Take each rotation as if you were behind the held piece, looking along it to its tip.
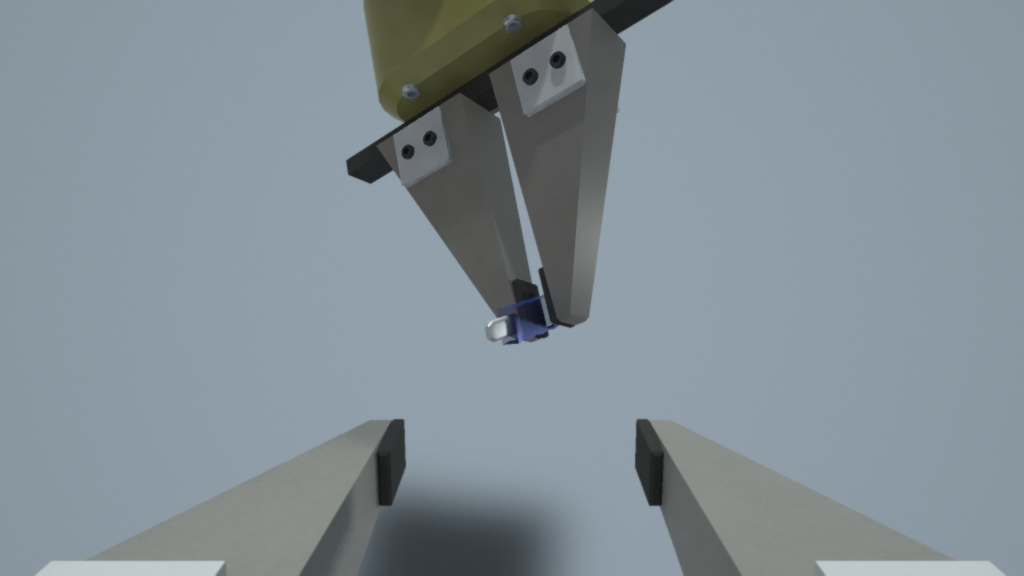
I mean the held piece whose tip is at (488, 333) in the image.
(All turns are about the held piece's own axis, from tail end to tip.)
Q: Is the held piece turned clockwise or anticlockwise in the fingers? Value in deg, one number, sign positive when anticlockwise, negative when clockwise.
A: +15
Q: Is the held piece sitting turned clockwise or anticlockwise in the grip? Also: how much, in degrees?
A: 15° anticlockwise
